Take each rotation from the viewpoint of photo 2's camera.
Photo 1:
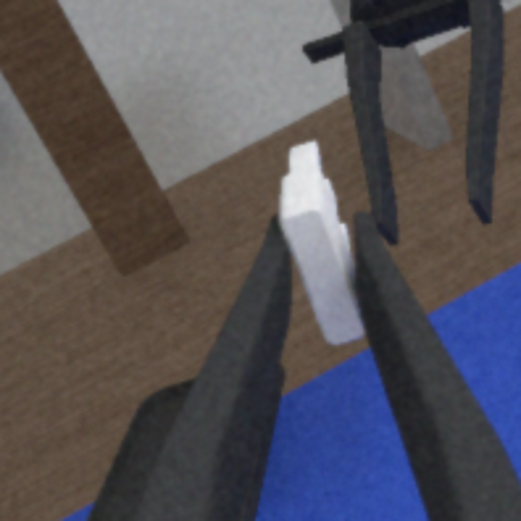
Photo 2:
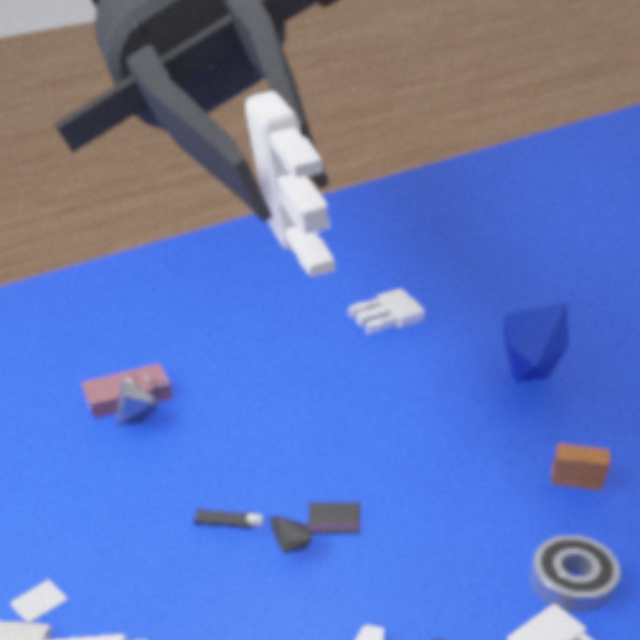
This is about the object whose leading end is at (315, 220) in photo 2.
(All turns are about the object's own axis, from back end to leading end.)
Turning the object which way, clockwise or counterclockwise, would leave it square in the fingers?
Counterclockwise

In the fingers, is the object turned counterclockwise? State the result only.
No
